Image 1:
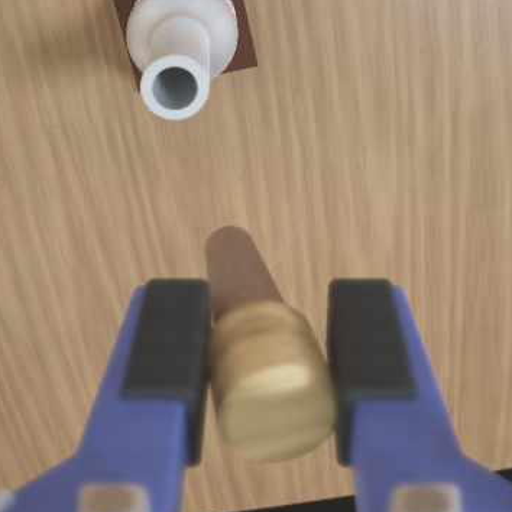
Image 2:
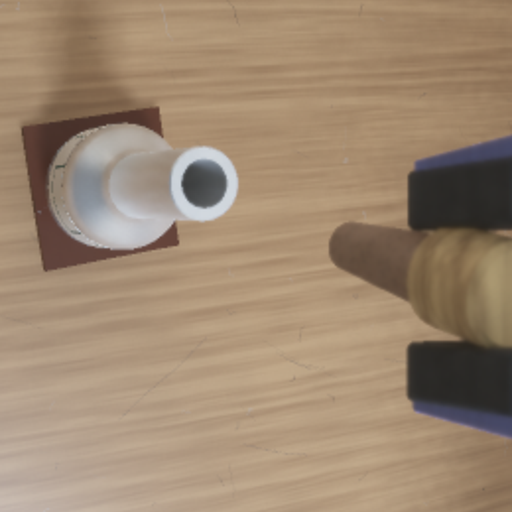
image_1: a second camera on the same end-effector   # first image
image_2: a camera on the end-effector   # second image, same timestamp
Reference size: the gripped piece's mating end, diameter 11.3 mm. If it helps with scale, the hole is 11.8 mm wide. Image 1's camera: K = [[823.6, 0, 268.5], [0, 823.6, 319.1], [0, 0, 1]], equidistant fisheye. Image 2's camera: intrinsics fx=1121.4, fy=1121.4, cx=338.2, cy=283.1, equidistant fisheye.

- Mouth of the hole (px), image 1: (174, 88)
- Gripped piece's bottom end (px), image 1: (229, 248)
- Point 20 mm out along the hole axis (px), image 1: (171, 113)
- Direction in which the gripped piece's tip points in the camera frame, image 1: [-0.18, -0.54, 0.83]
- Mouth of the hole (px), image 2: (204, 183)
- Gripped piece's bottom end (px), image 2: (350, 246)
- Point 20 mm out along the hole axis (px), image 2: (239, 182)
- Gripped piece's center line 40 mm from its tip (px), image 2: (488, 289)
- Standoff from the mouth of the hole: 78.7 mm
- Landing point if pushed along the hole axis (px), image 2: (183, 233)
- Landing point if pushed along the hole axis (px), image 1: (221, 105)
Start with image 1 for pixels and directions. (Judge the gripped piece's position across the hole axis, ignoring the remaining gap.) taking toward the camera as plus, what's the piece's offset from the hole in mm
-4.2 mm
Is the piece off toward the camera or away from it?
away
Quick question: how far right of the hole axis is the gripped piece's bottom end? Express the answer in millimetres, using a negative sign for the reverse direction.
12.2
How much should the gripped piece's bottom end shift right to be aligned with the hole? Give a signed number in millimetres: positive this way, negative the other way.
-12.2
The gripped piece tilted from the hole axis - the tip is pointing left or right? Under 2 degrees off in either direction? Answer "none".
Left
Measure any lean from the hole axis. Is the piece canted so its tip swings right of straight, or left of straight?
Left
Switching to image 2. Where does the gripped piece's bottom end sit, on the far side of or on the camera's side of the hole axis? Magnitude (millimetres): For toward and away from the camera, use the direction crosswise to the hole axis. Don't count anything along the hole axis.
Camera's side, 5.2 mm
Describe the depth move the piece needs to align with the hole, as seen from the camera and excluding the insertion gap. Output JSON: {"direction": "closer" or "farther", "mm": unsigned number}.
{"direction": "farther", "mm": 5.2}
